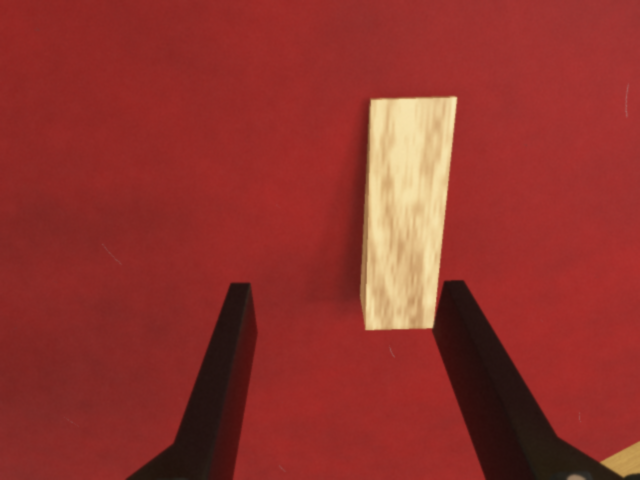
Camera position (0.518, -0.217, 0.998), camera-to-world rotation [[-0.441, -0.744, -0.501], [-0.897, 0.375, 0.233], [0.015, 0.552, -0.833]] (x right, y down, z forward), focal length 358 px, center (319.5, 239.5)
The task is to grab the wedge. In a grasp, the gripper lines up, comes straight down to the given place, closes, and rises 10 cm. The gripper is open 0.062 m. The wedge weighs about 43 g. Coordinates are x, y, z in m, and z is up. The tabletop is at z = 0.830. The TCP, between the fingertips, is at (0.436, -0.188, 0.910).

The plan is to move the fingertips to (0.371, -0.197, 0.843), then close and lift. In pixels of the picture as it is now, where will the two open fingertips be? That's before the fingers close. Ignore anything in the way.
(343, 293) and (450, 291)

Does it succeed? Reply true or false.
true
